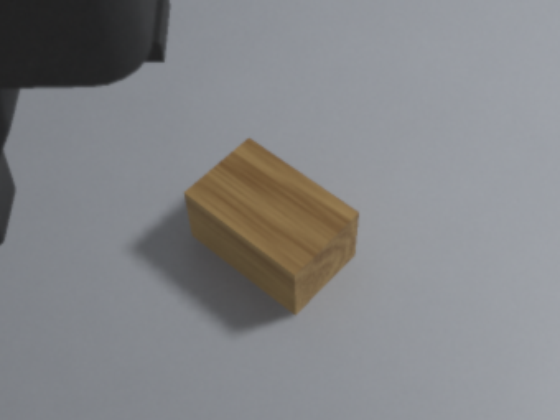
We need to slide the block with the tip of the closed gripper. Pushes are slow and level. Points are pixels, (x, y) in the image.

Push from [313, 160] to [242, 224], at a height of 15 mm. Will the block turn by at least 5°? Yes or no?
Yes
